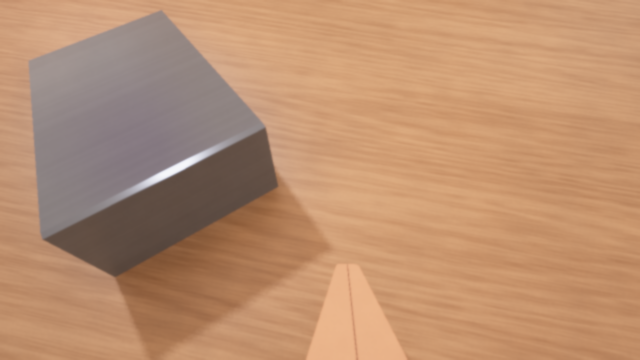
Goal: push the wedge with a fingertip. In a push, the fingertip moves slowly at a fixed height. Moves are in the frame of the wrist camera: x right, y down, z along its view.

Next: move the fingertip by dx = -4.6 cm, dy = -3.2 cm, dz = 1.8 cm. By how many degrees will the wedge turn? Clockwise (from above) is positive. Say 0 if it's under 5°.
0

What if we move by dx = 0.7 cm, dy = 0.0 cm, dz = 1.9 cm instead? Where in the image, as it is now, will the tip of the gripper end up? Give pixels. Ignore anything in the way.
[367, 254]
